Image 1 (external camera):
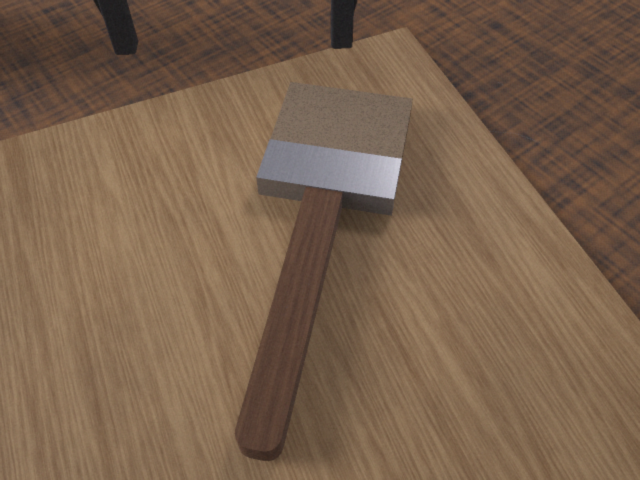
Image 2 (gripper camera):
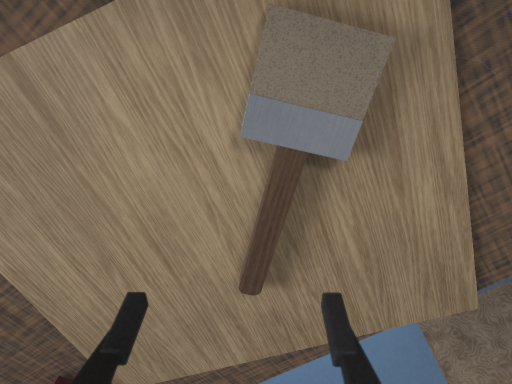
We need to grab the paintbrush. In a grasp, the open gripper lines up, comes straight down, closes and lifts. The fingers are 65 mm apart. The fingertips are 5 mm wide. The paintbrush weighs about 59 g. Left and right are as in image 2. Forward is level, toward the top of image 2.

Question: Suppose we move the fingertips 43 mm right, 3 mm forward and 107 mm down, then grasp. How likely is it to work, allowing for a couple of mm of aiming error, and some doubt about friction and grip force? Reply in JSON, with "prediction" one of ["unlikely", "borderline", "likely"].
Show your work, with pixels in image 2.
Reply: Open fingertips: (261, 169) and (361, 169)
Their height above the table: 6 mm
Way in: clear.
The fingers overlap it by 6 mm from their tips.
Width at the pads: 18 mm
Once gripped, the pads press on it about 5° from head-on.
Weight: about 59 g
Center of mass: (293, 144), 18 mm horizontally from the middle of where it's gripped
The pads can hold that.
Answer: {"prediction": "likely"}
